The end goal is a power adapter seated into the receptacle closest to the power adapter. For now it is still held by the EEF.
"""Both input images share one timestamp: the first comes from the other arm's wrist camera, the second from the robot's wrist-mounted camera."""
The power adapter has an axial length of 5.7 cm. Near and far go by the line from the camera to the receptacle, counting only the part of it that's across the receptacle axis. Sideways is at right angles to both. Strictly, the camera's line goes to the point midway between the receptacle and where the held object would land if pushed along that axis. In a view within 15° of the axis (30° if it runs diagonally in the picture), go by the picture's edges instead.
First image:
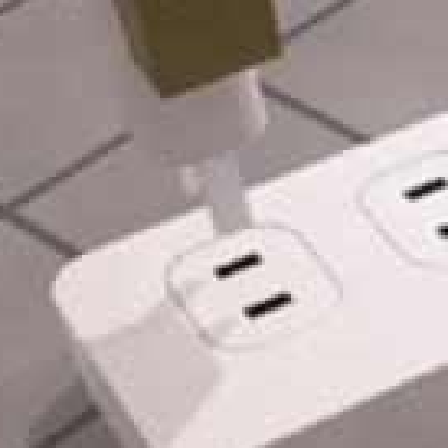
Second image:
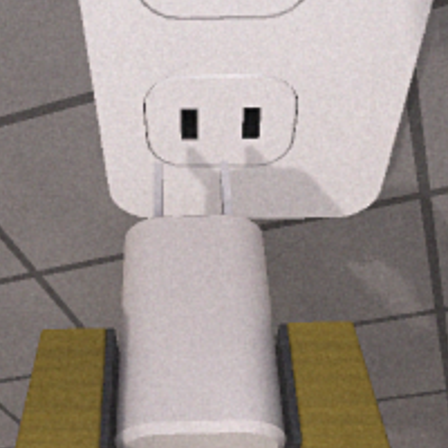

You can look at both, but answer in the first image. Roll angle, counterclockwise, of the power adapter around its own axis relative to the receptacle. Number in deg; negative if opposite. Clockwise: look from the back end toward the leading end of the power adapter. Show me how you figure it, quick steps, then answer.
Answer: Across its leading end, its midline runs from (202, 216) to (236, 202)
Matched to the receptacle, that would run from (202, 216) to (236, 202)
So it's rolled about 0°
Final answer: 0
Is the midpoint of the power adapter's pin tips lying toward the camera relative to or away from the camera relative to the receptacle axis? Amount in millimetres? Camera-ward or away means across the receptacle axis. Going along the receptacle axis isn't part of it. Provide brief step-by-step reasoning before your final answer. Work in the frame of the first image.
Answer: The first image: leading end at (219, 209), receptacle at (253, 285)
The second image: leading end at (191, 171), receptacle at (220, 124)
Let g be the gap along the axis, d the offset away from the first image's camera, and s the offset to the right in the first image
s ≈ -2.0 mm
In the first image it looks 13.6 mm out along the axis: 0.77 g + 0.63 d = 13.6
In the second image it looks -5.8 mm across the axis (right is positive): -0.96 d + 0.28 s = -5.8
Solving: g = 13.2 mm, d = 5.5 mm
Final answer: Away, 5.5 mm
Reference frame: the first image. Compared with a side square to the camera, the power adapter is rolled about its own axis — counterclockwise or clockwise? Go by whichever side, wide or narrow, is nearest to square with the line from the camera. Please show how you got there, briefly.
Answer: Across its leading end, its midline runs from (202, 216) to (236, 202)
Square to the camera, that would run from (200, 214) to (237, 205)
So it's rolled about 14° counterclockwise
Final answer: Counterclockwise
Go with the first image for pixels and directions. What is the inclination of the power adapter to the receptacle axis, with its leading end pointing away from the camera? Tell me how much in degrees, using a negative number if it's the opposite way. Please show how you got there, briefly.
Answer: Leading end at (219, 209)
20 mm back along its center line: (191, 114)
If it were straight, that would be at (191, 111)
The difference has a component of 2.7 px toward the camera
At about 3.61 px/mm, that's 2.7 / 3.61 = 0.7 mm
Its back end leans asin(0.7 / 20) = 2° that way, so its leading end points away from the camera
Final answer: 2
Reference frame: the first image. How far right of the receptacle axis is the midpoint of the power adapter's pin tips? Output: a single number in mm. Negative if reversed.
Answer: -2.0
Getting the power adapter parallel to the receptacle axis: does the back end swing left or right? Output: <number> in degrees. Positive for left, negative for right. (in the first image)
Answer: 0
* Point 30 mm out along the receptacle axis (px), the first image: (213, 144)
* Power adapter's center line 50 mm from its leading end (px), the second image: (199, 413)
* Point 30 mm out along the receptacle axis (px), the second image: (223, 236)
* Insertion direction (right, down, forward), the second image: [0.02, -0.76, 0.65]
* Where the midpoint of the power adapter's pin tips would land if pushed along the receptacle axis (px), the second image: (191, 126)
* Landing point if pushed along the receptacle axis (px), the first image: (236, 268)
